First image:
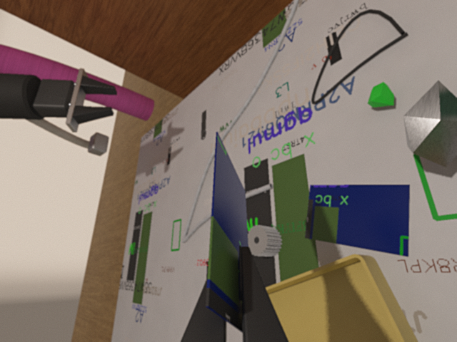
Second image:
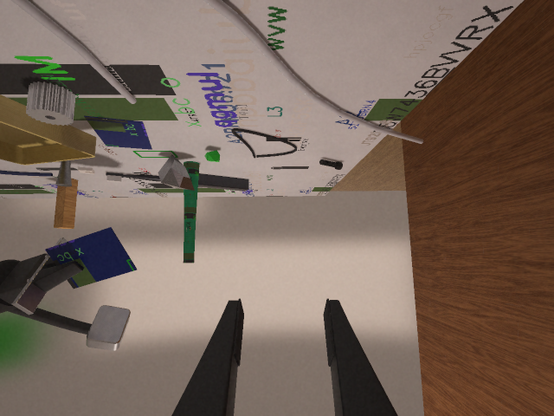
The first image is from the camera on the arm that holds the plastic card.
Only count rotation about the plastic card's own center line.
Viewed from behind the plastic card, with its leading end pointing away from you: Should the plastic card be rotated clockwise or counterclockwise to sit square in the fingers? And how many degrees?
clockwise, 18 degrees
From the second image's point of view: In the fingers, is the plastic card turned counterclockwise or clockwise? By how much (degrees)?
clockwise, 18 degrees
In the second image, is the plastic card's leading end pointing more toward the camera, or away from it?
toward
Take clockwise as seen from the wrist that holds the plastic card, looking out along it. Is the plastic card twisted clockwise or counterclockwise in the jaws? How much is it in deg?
counterclockwise, 18 degrees
